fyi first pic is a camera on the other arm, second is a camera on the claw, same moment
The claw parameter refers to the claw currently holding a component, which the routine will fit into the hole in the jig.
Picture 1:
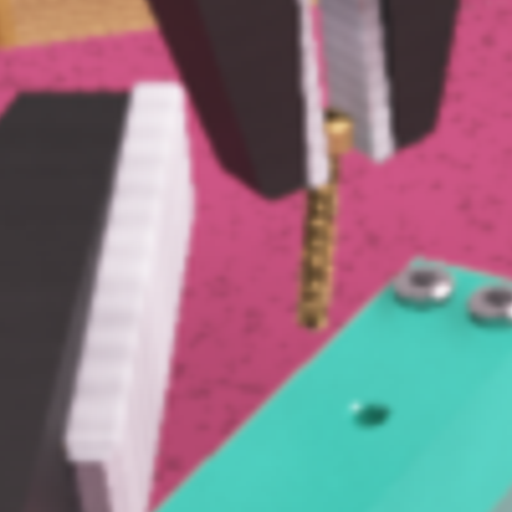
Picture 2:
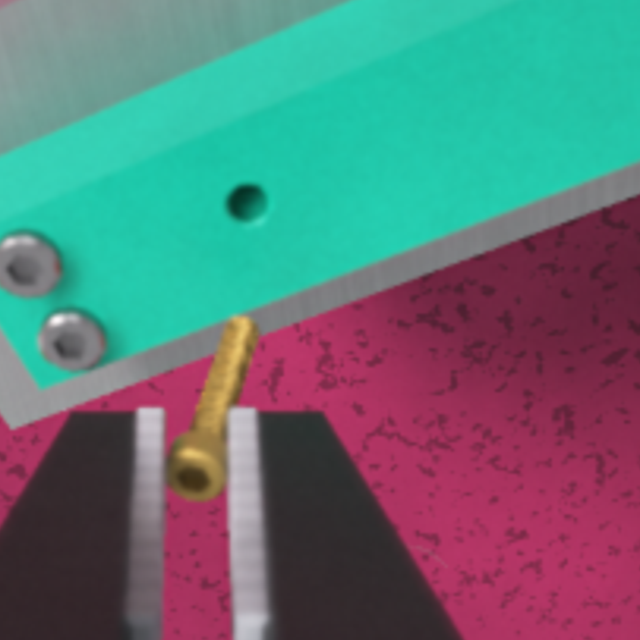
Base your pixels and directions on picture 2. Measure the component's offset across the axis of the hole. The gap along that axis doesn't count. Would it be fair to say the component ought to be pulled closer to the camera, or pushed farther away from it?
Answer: pulled
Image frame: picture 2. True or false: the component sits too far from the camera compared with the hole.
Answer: True
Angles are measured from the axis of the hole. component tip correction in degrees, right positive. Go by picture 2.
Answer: -12
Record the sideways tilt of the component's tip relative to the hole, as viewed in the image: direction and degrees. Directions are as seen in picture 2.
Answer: Right, 12°
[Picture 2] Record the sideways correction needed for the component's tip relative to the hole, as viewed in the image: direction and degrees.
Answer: Left, 12°
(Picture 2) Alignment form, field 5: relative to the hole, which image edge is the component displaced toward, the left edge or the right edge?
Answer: Left edge
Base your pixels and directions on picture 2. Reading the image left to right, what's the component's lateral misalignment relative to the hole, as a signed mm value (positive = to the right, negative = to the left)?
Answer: -1 mm
